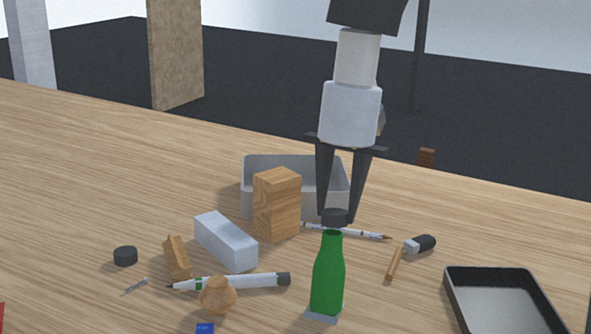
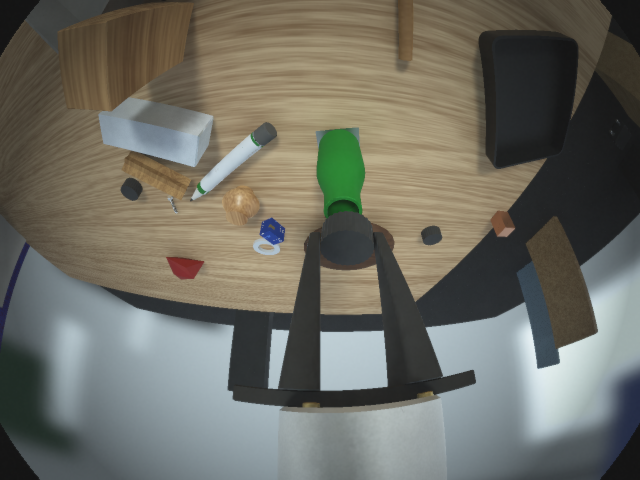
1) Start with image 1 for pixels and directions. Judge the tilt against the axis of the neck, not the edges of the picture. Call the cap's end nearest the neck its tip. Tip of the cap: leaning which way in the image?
Right

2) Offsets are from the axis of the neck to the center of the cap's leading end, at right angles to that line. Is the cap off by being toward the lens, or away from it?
Toward the lens, 4.7 mm.
